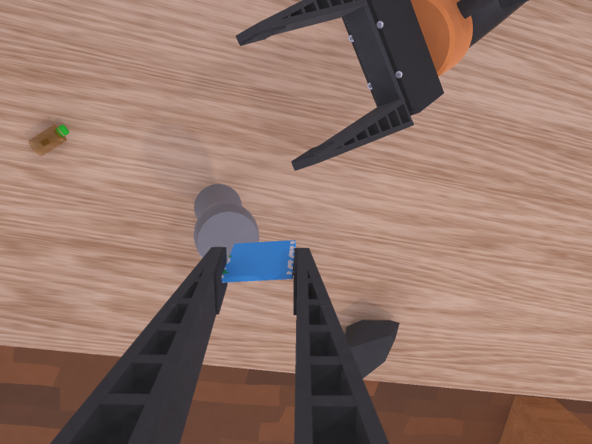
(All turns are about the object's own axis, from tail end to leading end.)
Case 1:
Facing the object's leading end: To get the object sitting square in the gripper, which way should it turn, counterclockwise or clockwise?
counterclockwise

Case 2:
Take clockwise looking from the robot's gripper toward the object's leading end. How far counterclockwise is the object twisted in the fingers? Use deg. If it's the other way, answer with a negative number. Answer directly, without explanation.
5

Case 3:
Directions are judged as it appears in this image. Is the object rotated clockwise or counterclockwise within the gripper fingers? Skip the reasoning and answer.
counterclockwise

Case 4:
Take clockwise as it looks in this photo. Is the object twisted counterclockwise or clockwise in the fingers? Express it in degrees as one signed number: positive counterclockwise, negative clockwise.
5
